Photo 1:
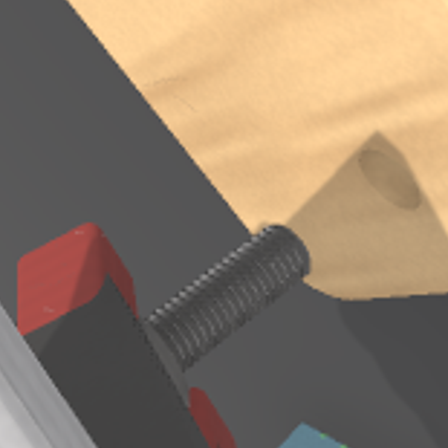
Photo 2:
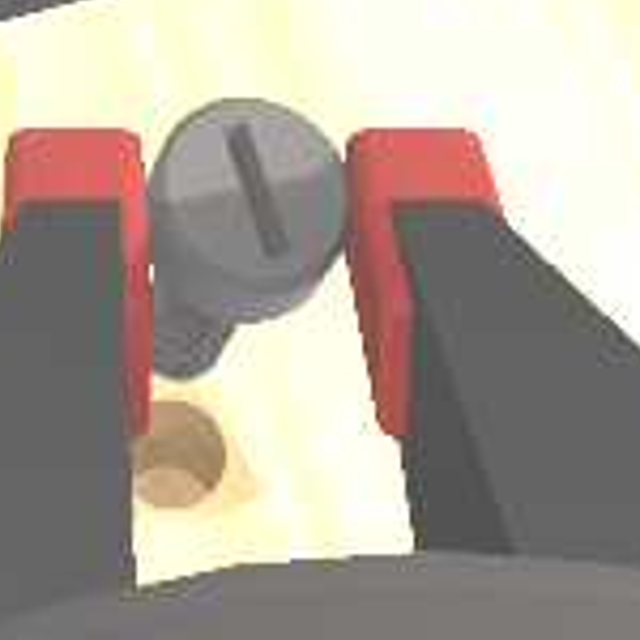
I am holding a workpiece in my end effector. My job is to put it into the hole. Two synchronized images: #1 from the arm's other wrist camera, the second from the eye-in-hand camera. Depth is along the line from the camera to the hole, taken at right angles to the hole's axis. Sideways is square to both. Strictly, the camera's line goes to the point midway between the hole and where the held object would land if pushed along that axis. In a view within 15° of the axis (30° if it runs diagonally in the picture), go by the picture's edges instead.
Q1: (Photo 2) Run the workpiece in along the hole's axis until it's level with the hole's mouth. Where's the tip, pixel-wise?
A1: (171,403)
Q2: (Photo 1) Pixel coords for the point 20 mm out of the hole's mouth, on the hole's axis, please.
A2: (250,316)
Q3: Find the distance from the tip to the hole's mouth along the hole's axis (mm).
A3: 11 mm
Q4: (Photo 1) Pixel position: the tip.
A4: (289,248)
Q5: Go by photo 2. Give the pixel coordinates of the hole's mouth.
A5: (170,453)
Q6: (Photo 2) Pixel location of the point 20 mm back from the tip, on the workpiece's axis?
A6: (241,217)
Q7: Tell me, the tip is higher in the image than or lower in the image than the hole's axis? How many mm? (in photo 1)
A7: higher, 2 mm
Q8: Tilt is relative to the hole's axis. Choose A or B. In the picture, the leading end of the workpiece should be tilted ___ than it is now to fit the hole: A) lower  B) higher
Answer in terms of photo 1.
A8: B
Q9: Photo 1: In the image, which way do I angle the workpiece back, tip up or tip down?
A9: Tip up
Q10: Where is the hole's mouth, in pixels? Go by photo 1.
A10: (389,179)
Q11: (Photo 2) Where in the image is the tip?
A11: (176,336)
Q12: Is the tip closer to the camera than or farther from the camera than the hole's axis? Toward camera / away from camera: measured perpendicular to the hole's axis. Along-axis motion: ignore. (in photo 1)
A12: farther
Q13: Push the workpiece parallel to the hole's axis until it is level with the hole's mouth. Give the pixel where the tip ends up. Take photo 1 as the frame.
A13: (365,174)
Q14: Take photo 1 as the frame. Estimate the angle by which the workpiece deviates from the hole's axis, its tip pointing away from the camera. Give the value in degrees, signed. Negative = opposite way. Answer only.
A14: 7
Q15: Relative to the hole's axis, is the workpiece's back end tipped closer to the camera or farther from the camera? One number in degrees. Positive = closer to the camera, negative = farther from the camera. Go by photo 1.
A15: 7
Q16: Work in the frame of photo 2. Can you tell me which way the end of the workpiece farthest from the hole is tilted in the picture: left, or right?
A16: Right
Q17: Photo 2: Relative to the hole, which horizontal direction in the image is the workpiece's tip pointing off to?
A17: Left
